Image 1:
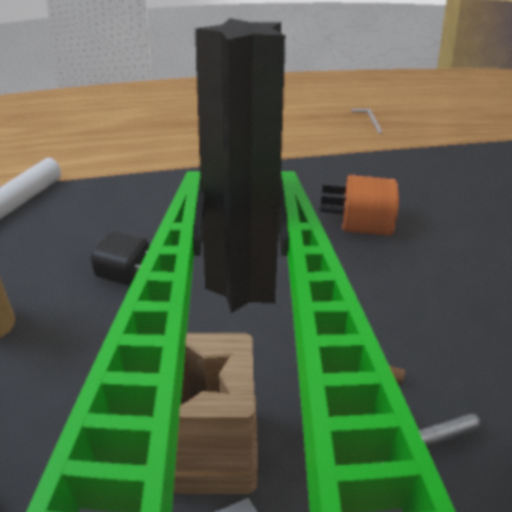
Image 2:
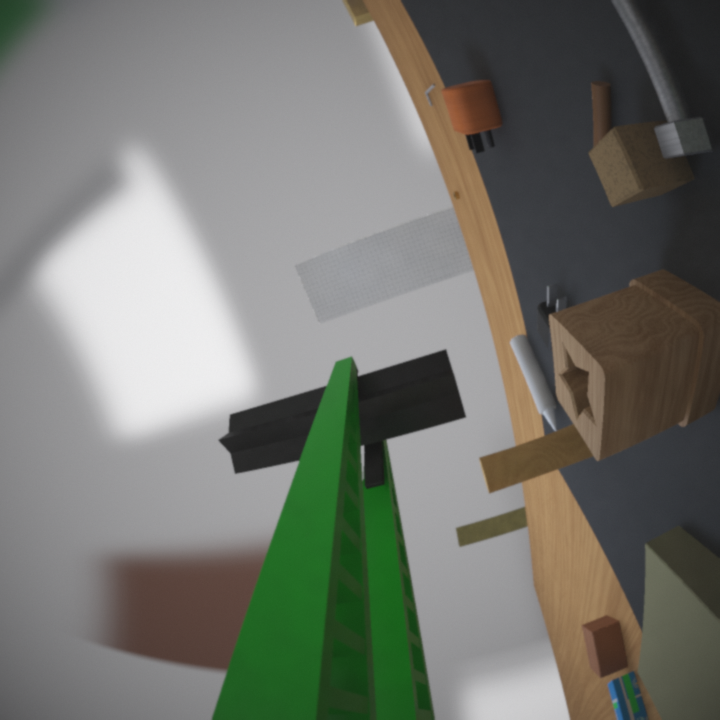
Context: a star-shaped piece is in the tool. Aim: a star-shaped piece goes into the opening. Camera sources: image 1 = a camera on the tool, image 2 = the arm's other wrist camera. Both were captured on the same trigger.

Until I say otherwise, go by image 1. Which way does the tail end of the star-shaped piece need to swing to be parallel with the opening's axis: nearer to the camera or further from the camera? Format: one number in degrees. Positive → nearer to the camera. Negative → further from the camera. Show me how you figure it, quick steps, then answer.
If it were straight, the star-shaped piece would be seen about 48° from end-on
It's seen about 50° from end-on
Its tail end leans 50 - 48 = 2° further from the camera, so its tip points nearer to the camera
Final answer: +2
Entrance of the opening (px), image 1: (196, 372)
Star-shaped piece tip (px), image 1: (243, 289)
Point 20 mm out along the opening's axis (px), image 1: (192, 333)
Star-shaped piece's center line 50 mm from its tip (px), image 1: (243, 135)
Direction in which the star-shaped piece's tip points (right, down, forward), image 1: [0.00, 0.86, 0.51]
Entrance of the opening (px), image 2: (576, 386)
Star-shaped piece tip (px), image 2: (457, 385)
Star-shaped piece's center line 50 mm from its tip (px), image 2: (305, 428)
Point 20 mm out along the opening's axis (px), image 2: (522, 406)
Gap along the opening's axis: 38.7 mm
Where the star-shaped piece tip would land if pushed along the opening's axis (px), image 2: (572, 345)
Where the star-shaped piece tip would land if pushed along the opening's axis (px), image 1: (242, 370)

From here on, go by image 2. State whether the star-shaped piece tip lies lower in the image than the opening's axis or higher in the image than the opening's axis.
Higher
